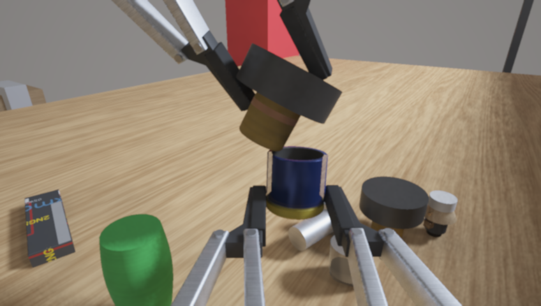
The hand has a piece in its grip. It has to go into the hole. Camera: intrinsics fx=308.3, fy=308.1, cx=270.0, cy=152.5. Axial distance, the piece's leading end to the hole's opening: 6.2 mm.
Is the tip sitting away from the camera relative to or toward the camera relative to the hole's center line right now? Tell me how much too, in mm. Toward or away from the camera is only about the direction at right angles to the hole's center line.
Unclear from this view: somewhere between 2 mm toward and 8 mm away. I'd look again from closer, or from another side.
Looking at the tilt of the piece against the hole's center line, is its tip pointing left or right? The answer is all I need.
left
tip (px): [260, 139]
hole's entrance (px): [297, 153]
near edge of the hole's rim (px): [298, 159]
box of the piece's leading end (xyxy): [239, 128, 280, 151]
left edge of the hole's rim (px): [272, 152]
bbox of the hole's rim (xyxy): [272, 147, 322, 159]
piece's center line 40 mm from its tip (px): [291, 79]
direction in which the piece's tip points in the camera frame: [-0.46, 0.85, 0.25]
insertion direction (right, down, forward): [-0.03, 0.97, 0.25]
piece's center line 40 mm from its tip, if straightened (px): [261, 71]
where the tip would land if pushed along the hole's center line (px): [259, 149]
